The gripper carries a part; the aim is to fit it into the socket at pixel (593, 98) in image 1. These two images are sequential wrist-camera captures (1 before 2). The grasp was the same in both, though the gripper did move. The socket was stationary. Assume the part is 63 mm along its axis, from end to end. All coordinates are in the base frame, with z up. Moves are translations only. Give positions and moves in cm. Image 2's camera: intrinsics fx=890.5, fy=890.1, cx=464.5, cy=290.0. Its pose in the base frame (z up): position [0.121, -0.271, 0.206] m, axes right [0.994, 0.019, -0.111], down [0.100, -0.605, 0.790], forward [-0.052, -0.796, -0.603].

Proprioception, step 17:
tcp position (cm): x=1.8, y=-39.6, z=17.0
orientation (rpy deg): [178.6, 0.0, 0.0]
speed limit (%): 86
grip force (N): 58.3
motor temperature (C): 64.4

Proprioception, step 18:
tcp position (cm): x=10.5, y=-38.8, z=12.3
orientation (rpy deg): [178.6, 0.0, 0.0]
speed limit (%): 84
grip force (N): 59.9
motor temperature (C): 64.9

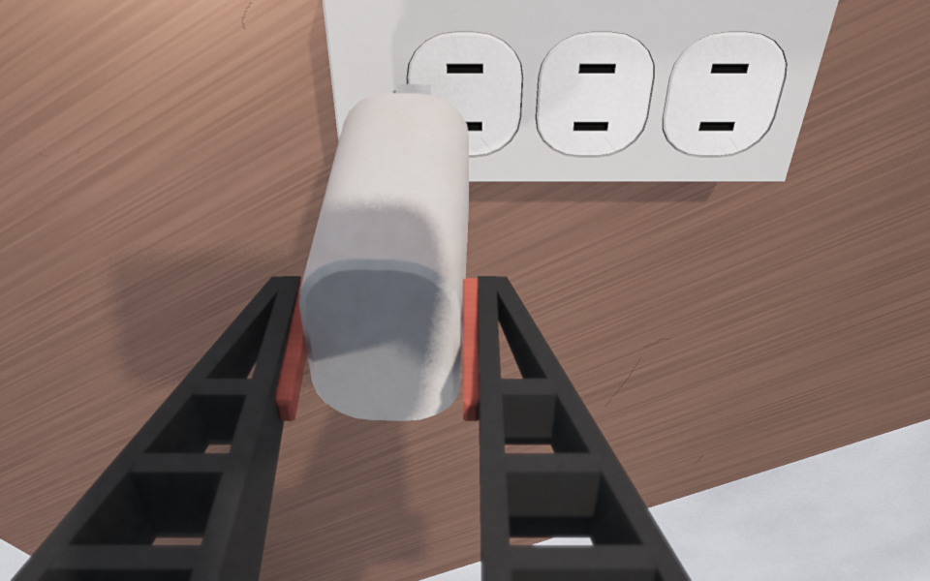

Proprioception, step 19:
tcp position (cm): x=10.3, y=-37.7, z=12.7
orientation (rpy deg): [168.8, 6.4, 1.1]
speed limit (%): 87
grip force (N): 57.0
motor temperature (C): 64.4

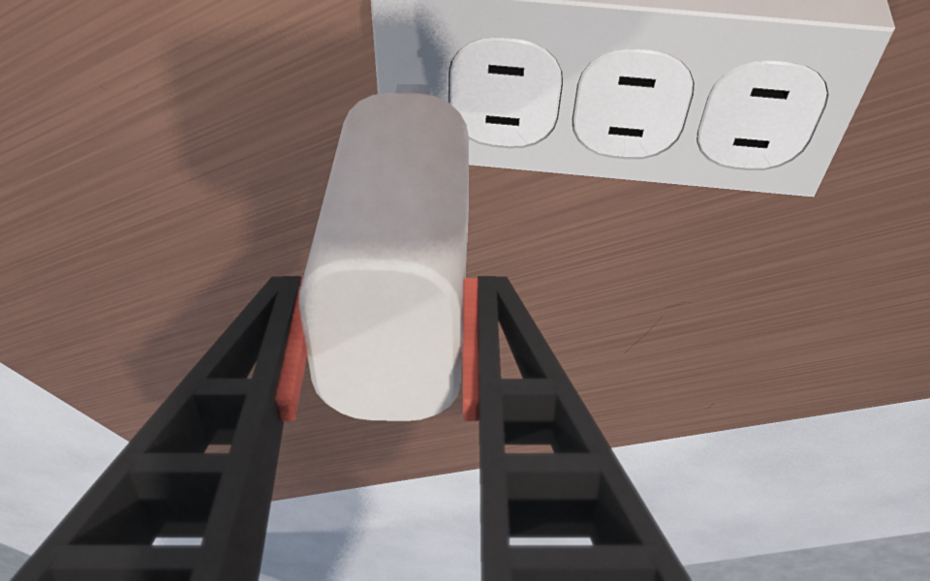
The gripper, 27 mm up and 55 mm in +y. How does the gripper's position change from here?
x=0.0, y=5.5, z=2.7
